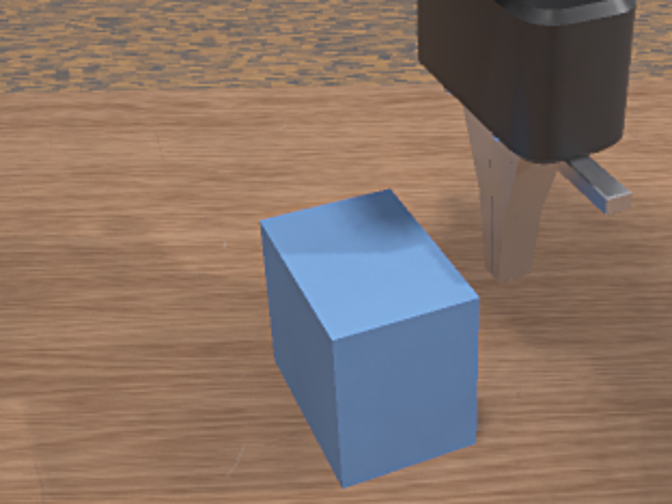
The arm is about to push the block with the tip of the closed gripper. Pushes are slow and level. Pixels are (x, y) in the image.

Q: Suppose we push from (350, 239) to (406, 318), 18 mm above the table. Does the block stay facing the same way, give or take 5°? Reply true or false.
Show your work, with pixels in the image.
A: In the image, it goes mostly down.
The center of mass is at (367, 331). Projected to the push's height, it's at (368, 357).
The push's line passes right of the center of mass.
Pushing down, right of the center of mass, turns it clockwise.
Answer: false
